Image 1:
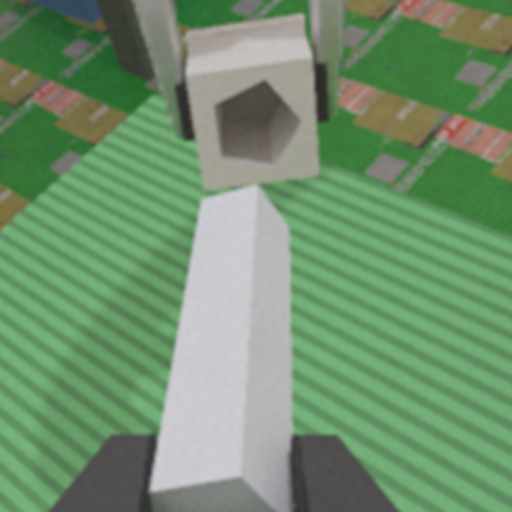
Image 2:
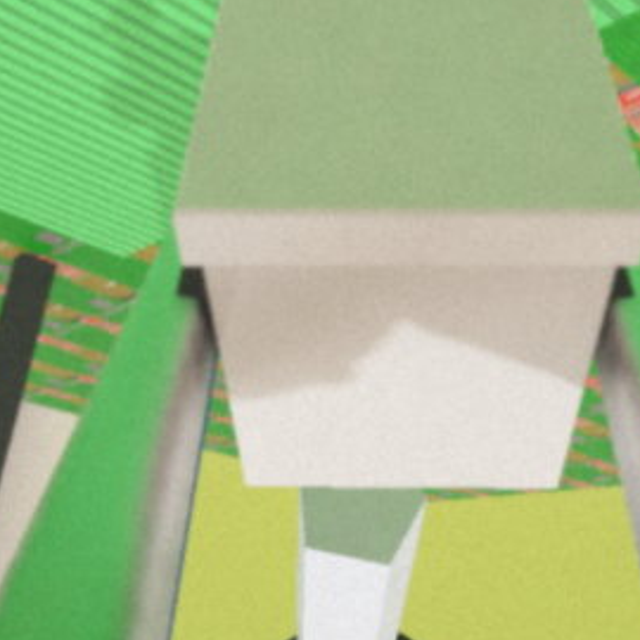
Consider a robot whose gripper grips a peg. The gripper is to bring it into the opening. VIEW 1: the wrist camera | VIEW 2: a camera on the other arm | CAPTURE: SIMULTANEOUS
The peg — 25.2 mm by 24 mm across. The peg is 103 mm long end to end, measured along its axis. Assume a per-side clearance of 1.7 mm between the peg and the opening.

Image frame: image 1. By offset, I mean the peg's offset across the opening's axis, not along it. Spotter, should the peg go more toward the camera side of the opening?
Yes
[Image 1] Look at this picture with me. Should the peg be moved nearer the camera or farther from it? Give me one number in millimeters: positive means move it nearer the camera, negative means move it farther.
+8.0 mm
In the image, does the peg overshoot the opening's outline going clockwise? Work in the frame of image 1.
Yes.
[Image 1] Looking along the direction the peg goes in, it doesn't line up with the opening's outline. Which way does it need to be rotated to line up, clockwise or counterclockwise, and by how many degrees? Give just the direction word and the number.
counterclockwise 8
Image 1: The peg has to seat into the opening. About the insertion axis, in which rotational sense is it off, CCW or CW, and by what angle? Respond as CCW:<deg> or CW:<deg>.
CW:8
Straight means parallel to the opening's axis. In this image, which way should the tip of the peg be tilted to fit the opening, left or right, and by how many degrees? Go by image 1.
Left, 4 degrees
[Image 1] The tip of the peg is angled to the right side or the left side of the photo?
It is angled to the right side.
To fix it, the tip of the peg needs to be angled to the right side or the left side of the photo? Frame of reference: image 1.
It needs to be angled to the left side.
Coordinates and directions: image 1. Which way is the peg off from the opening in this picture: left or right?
left
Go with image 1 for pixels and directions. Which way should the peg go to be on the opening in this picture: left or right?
right
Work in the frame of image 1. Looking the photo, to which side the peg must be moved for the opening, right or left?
Right
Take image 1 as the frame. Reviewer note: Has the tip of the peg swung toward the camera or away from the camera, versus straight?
The tip has swung 2° toward the camera.
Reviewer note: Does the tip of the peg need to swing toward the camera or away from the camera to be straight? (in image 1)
The tip needs to swing 2° away from the camera.
